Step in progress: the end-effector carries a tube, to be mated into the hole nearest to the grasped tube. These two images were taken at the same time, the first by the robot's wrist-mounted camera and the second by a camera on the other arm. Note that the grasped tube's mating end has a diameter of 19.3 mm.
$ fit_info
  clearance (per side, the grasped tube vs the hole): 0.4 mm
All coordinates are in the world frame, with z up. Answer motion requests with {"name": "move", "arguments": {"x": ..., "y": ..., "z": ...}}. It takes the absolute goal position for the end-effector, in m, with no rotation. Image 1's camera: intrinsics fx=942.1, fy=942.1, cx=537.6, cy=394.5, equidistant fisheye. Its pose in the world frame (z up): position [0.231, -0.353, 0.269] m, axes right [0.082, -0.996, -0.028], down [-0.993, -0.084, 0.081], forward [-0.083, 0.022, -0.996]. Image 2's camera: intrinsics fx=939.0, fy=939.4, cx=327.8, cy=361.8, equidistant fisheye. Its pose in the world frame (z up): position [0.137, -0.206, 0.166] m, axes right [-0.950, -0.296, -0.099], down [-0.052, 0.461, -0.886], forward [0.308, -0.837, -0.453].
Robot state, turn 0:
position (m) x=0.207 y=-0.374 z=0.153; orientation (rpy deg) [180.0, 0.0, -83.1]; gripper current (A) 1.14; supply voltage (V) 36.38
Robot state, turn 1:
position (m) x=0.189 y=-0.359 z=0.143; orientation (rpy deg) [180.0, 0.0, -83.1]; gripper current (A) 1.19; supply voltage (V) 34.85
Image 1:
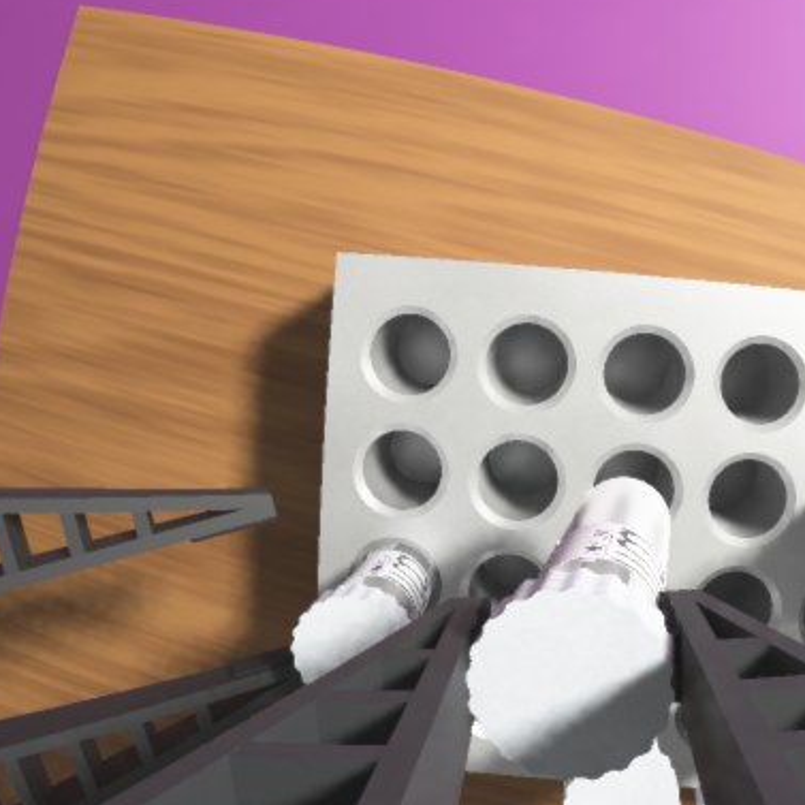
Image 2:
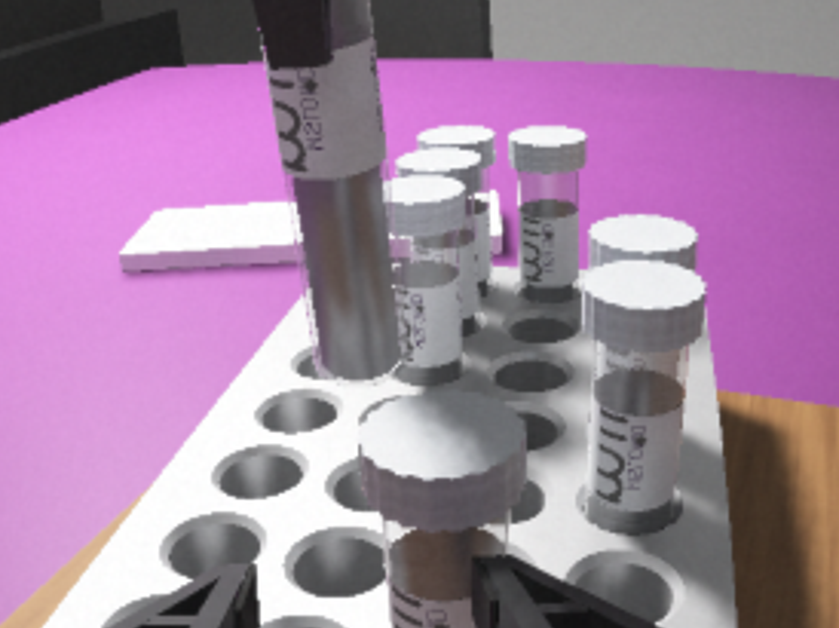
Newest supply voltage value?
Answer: 34.85 V
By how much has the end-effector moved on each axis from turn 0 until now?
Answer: x=-0.018 y=0.015 z=-0.010
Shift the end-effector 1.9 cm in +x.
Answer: {"name": "move", "arguments": {"x": 0.208, "y": -0.359, "z": 0.143}}
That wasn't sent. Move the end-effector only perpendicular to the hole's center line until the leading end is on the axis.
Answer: {"name": "move", "arguments": {"x": 0.190, "y": -0.364, "z": 0.143}}
